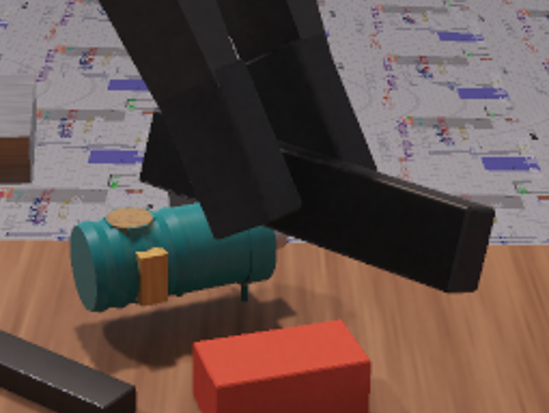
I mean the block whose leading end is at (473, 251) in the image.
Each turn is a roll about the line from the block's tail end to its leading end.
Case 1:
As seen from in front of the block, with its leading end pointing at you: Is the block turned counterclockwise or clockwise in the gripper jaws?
clockwise

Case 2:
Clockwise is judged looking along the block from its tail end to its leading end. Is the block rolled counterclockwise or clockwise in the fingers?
counterclockwise

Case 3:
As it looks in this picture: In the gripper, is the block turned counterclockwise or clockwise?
clockwise

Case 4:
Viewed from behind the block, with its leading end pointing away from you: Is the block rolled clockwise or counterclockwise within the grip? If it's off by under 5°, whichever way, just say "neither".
counterclockwise
